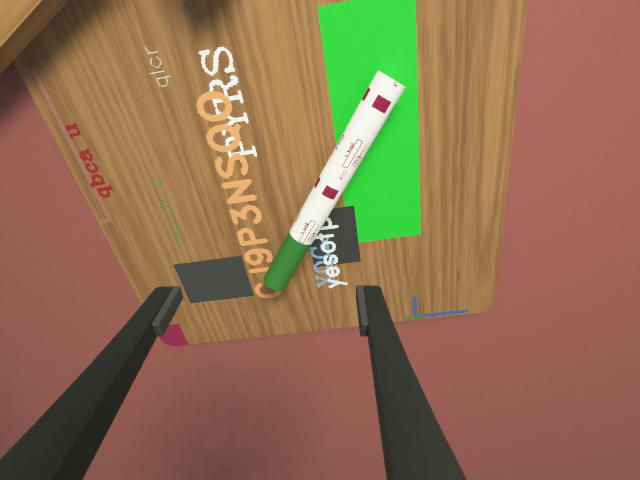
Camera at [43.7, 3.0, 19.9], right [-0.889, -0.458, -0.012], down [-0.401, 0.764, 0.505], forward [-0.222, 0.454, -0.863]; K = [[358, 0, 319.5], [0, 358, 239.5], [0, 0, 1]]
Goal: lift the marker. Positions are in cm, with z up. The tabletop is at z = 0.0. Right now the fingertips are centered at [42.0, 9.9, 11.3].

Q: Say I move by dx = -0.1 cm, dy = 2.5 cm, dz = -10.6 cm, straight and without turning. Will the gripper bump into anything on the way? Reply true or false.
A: true

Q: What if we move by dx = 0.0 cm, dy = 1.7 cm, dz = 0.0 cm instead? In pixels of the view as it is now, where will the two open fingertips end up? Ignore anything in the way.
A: [168, 326] and [330, 326]

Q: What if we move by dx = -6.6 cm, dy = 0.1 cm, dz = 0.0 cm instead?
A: [366, 362] and [520, 362]
